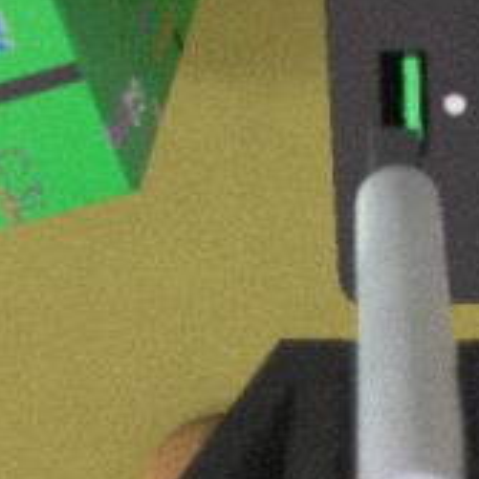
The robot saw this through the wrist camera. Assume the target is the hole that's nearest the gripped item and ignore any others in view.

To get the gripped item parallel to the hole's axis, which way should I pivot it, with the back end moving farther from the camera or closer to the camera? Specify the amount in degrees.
farther, 1.3°
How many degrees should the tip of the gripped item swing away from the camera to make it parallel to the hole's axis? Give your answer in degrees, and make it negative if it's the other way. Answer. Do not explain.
-1.3
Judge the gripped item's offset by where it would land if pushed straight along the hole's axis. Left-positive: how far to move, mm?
-0.8 mm
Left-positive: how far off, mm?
0.8 mm
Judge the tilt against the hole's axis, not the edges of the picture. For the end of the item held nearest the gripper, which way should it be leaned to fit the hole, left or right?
left
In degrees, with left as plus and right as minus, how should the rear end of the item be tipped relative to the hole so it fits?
+1.8°
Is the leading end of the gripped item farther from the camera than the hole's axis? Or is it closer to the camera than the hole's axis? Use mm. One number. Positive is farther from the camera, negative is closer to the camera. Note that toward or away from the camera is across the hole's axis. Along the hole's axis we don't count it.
+0.8
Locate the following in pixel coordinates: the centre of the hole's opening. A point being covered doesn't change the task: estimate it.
(403, 104)
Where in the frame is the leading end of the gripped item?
(394, 182)
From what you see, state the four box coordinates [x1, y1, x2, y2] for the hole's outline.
[377, 49, 429, 158]
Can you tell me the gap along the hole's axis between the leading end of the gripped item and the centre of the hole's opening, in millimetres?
14.0 mm
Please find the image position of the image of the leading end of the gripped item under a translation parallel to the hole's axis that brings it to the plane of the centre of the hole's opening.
(396, 111)
